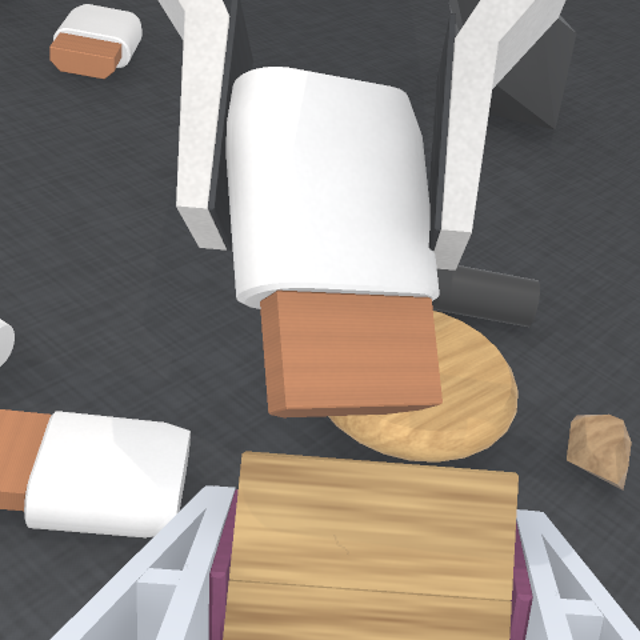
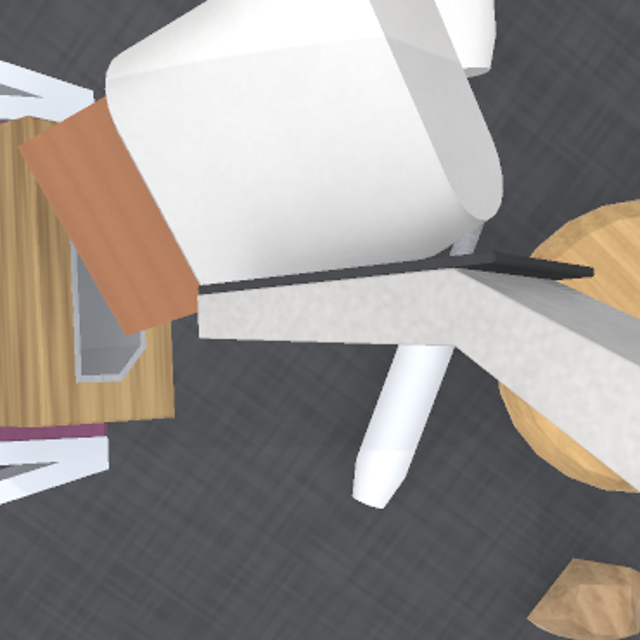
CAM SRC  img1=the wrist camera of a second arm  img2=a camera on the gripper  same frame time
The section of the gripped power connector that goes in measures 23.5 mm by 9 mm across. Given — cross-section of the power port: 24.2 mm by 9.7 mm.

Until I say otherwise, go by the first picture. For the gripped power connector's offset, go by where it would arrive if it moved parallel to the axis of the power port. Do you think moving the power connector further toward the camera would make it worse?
Yes

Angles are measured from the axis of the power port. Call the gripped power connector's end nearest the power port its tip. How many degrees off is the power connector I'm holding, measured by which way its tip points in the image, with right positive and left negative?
10.0°

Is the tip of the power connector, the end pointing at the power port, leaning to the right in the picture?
Yes

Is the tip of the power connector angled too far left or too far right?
Too far right

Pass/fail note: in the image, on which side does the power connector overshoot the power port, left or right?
Left
